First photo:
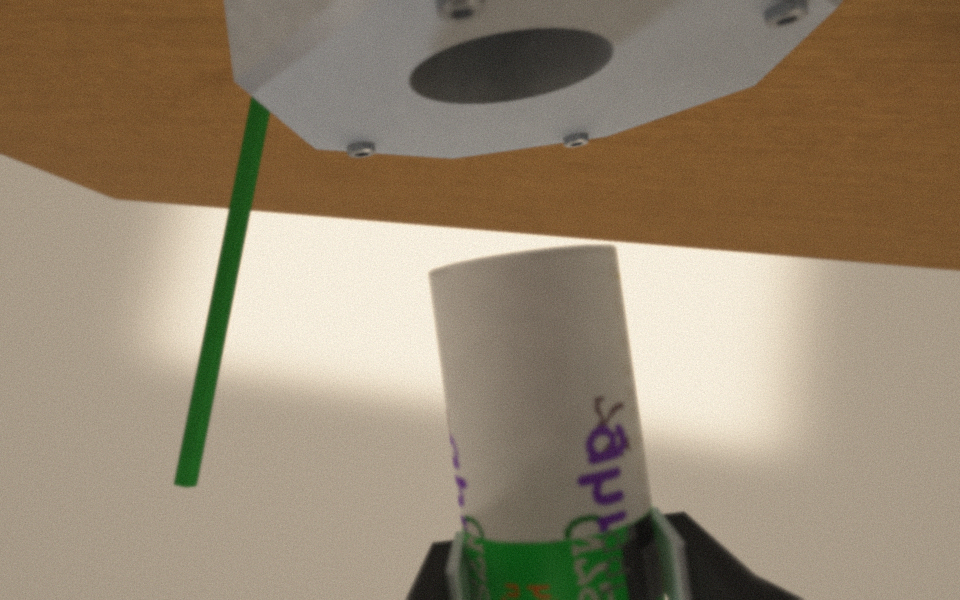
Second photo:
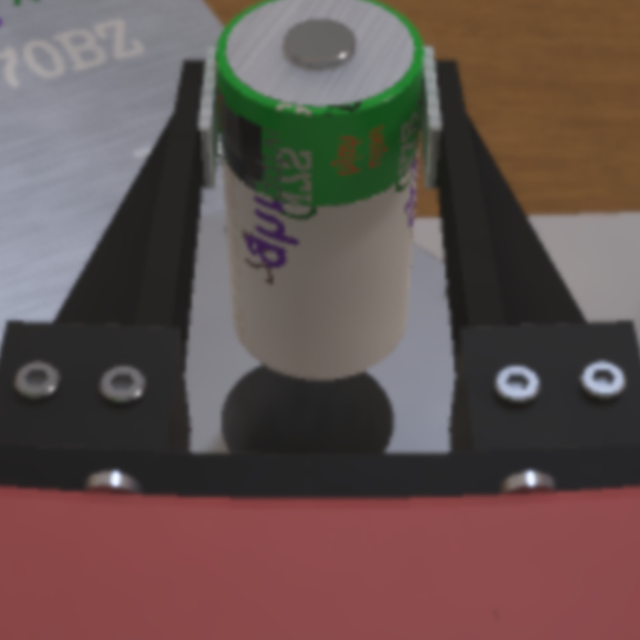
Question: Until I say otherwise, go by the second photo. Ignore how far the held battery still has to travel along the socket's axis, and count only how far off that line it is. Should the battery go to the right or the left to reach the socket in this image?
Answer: The left
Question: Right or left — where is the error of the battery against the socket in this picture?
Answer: Right
